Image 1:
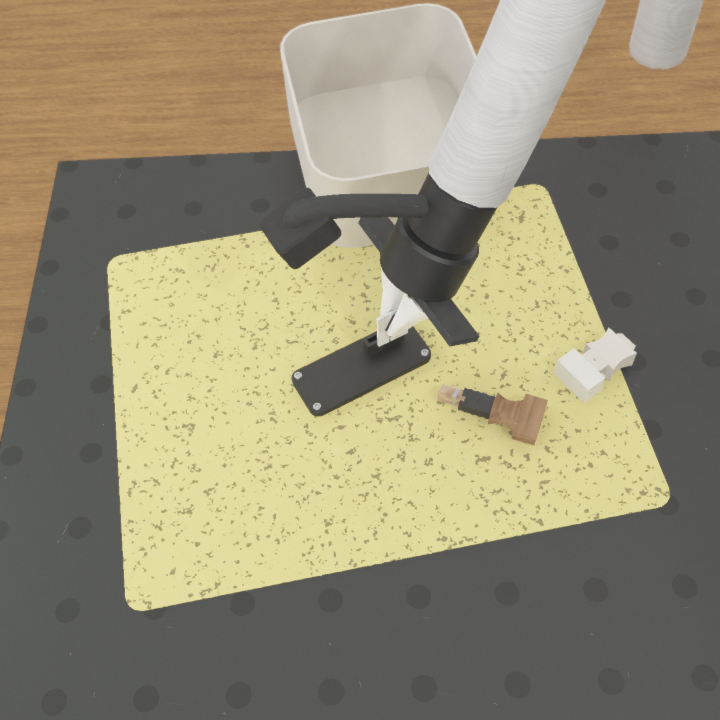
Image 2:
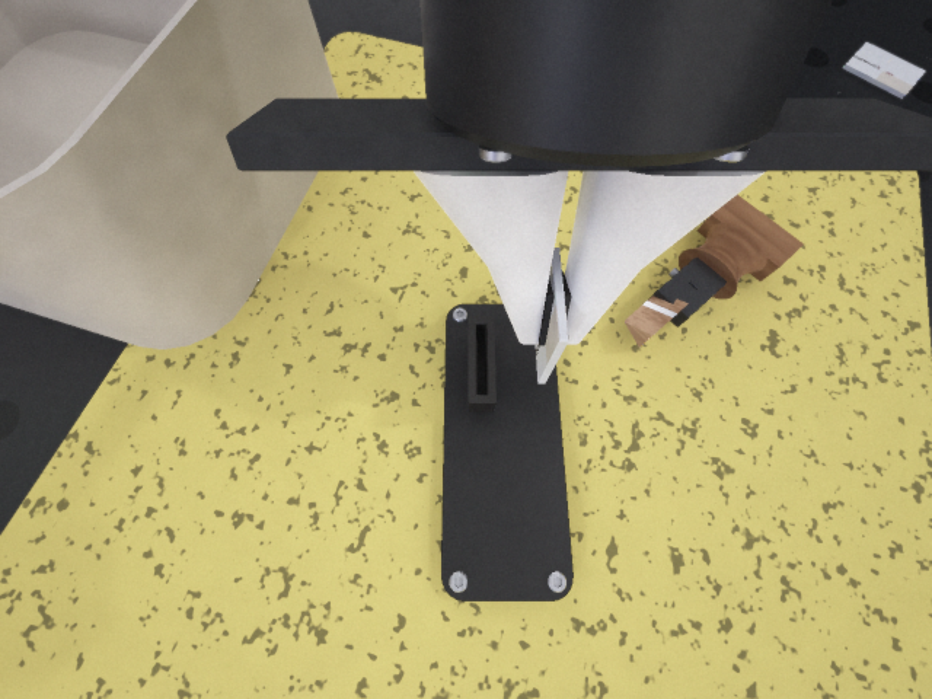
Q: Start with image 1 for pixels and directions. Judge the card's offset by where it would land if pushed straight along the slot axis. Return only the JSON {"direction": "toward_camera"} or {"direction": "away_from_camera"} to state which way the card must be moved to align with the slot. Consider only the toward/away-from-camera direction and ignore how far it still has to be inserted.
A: {"direction": "away_from_camera"}
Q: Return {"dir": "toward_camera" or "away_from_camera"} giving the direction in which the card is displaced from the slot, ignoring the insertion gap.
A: {"dir": "toward_camera"}
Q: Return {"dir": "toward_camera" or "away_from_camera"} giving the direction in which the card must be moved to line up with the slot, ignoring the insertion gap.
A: {"dir": "away_from_camera"}
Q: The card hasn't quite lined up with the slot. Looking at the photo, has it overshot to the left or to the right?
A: It has overshot to the right.
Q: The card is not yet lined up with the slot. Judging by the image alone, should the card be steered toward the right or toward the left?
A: Toward the left
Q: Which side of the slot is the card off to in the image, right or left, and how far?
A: Right, 6.8 mm
